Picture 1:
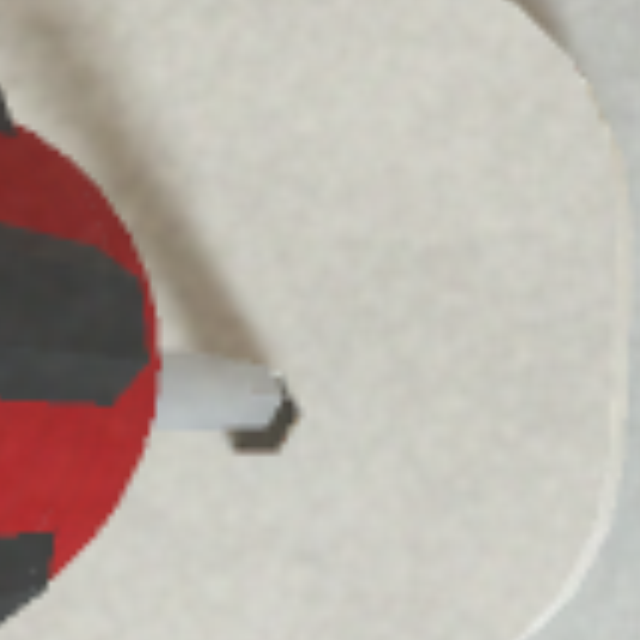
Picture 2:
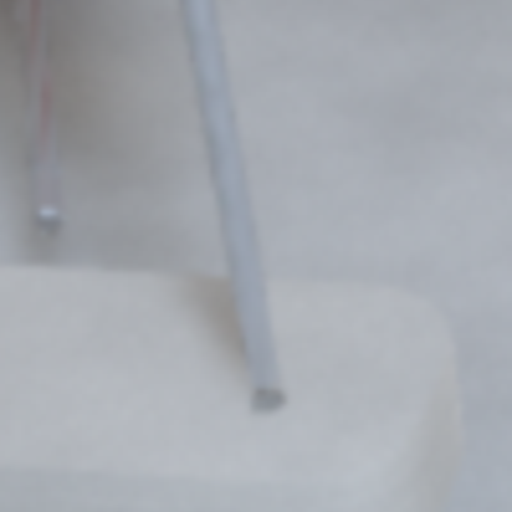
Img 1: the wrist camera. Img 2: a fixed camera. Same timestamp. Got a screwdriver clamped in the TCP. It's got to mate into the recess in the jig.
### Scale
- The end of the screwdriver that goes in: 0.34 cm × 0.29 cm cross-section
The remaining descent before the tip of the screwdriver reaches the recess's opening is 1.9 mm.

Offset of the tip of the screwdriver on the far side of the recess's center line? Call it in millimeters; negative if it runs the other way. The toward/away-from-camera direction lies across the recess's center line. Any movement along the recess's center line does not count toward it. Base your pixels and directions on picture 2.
0.7
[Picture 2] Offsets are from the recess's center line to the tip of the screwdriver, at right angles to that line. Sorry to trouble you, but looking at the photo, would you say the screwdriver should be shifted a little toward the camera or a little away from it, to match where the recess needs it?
toward
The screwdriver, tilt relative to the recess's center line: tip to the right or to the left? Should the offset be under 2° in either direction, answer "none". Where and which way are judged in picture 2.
none
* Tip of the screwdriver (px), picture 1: [249, 396]
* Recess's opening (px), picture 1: [256, 412]
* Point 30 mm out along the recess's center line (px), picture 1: [155, 400]
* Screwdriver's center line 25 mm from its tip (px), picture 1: [152, 388]
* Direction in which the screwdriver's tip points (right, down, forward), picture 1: [-0.01, 0.12, 0.99]
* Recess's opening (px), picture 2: [266, 400]
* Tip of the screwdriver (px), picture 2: [265, 381]
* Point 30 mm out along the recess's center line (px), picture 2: [229, 156]
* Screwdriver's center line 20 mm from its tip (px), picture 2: [236, 220]
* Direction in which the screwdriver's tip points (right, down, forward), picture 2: [0.08, 0.83, 0.55]
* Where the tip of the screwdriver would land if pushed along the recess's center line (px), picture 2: [267, 396]
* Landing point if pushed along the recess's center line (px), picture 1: [255, 397]
